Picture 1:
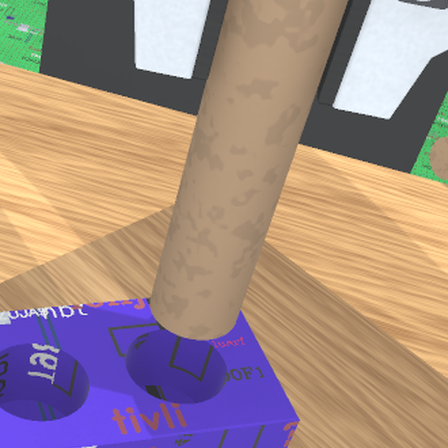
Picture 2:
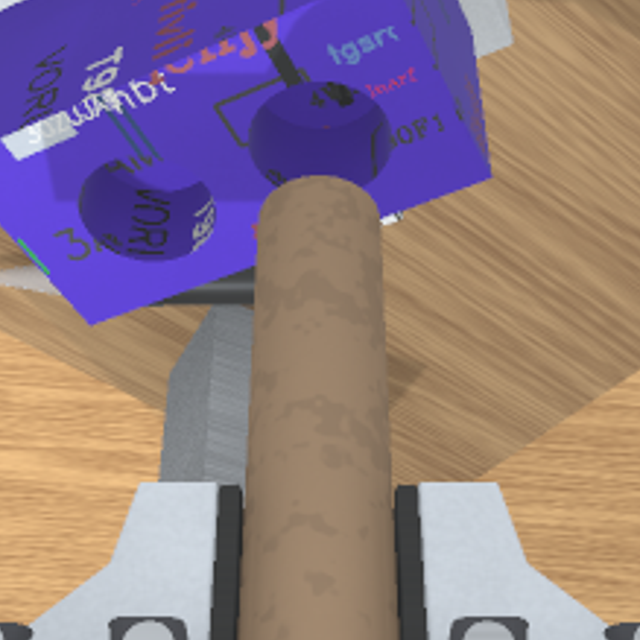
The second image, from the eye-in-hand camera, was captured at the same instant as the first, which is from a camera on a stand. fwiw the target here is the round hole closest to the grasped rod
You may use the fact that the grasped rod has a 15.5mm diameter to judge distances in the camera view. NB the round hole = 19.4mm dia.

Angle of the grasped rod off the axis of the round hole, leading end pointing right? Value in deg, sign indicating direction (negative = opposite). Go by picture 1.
0

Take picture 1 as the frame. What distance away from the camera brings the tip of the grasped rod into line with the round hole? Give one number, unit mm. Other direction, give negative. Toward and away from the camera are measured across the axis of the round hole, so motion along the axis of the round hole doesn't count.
1.0

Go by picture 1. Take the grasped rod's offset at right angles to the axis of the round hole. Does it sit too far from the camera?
No.
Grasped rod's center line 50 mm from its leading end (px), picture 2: [318, 552]
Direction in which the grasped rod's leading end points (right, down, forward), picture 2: [0.00, -0.76, 0.65]
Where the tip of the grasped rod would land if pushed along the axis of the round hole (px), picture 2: [319, 148]
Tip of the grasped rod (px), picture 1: [193, 308]
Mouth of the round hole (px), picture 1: [176, 365]
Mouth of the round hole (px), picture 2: [320, 142]
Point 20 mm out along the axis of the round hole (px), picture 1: [200, 285]
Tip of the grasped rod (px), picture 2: [319, 223]
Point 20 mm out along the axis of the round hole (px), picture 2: [320, 243]
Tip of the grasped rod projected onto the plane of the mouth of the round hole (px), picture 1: [175, 369]
